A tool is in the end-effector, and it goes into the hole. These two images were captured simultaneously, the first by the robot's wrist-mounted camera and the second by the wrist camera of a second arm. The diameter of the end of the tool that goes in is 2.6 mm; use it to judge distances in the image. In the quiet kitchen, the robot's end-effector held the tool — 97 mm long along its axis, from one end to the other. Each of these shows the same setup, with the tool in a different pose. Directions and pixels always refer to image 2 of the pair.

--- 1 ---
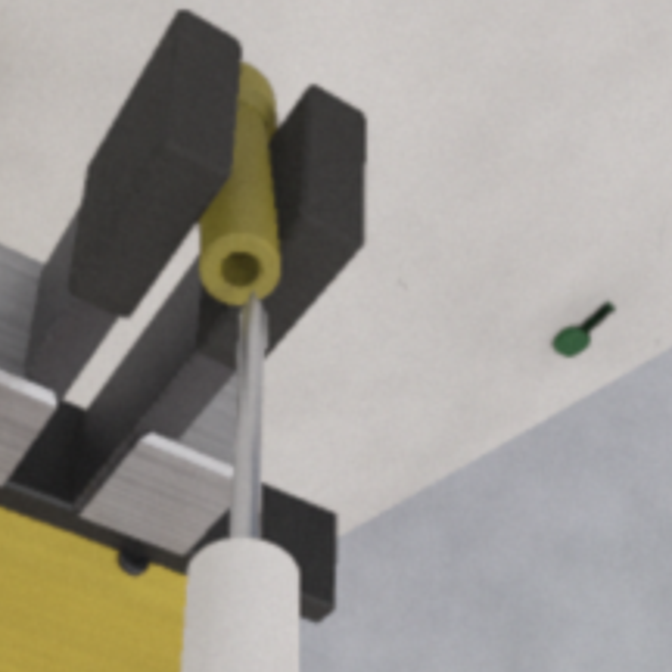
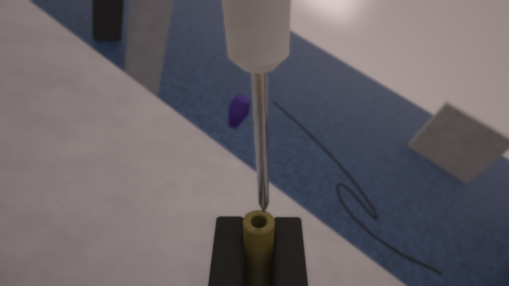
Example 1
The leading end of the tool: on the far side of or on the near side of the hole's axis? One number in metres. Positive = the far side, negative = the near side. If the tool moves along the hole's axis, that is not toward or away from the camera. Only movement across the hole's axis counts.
+0.0003
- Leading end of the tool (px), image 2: [264, 212]

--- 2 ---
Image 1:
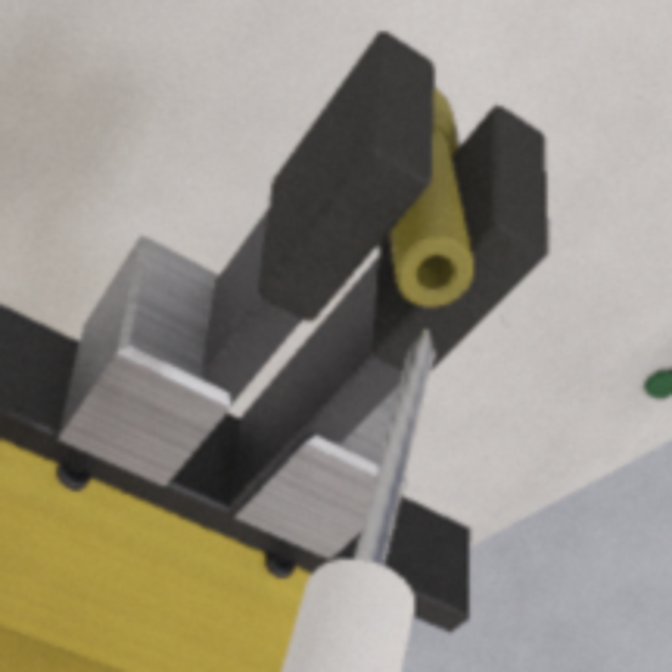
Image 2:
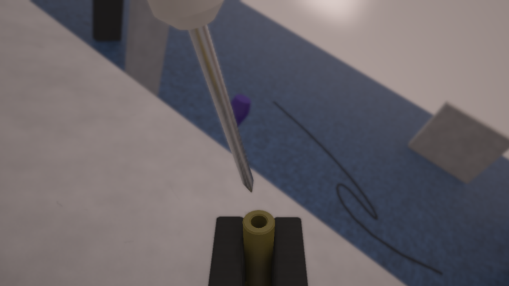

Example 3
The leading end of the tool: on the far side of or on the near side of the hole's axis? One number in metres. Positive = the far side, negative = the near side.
-0.0008
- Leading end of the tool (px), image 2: [251, 192]

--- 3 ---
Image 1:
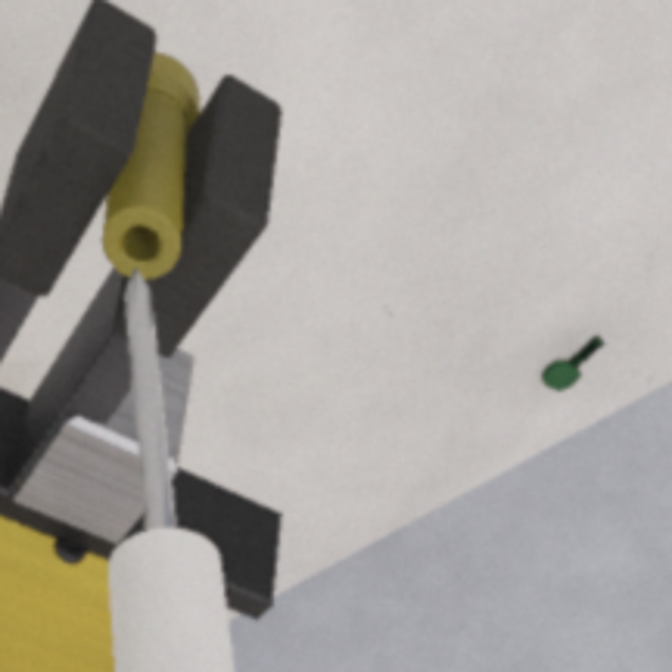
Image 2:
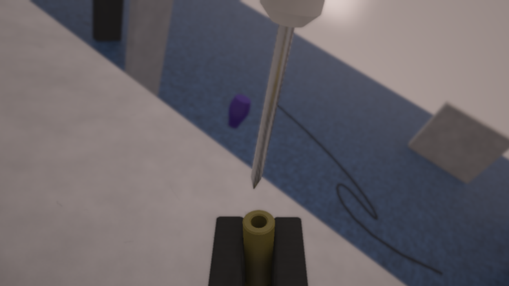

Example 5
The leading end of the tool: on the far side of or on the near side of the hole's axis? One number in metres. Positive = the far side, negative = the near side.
+0.0023
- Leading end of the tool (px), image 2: [253, 188]

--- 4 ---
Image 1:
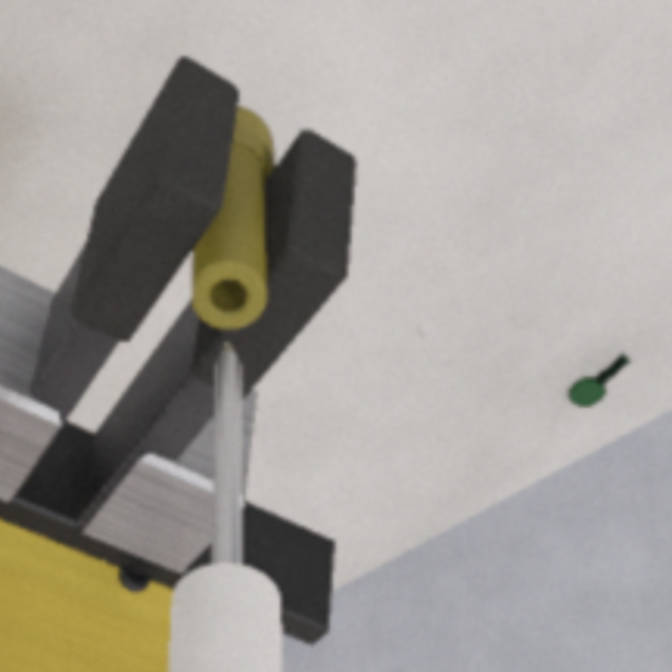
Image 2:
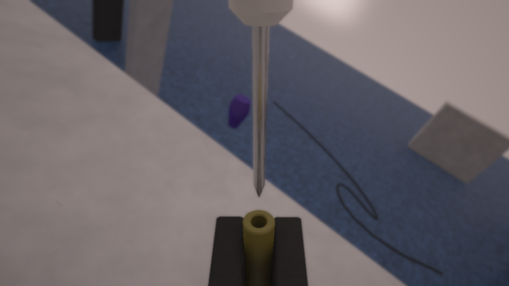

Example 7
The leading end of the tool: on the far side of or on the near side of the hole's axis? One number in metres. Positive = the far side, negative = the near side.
0.0000
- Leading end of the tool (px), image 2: [259, 196]

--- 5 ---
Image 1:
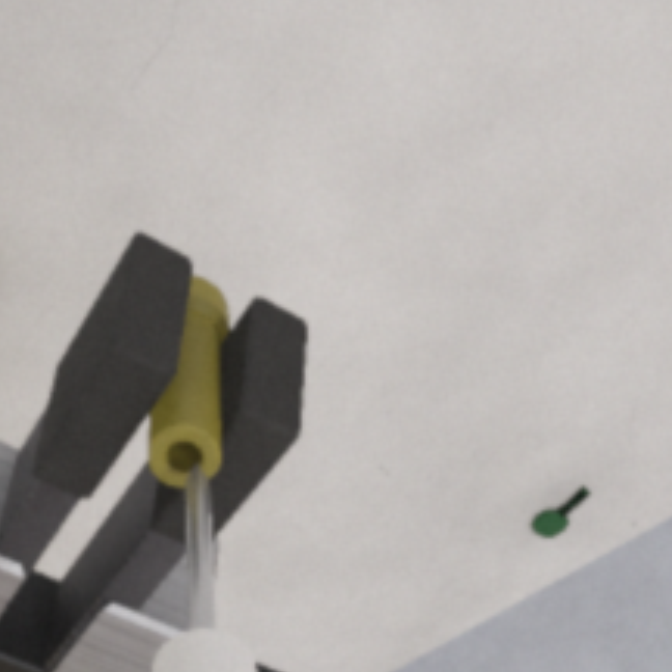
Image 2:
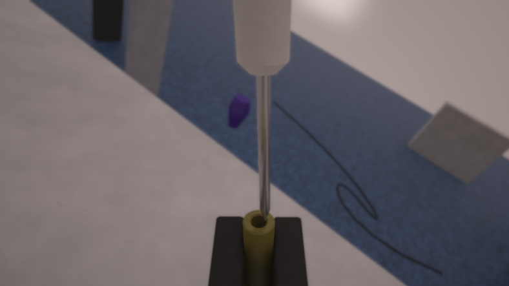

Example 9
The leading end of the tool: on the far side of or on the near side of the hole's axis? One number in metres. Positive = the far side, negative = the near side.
+0.0001
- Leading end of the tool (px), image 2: [265, 220]

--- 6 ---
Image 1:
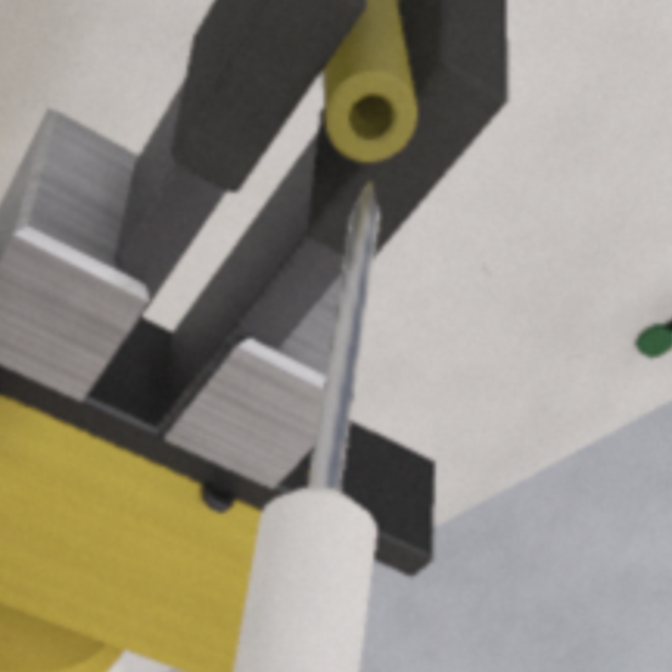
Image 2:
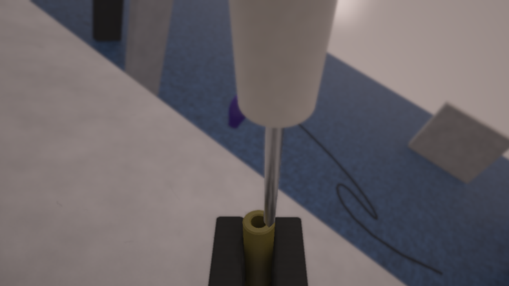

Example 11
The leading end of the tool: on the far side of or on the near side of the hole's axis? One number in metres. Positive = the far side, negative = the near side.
-0.0040
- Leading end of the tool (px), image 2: [268, 226]
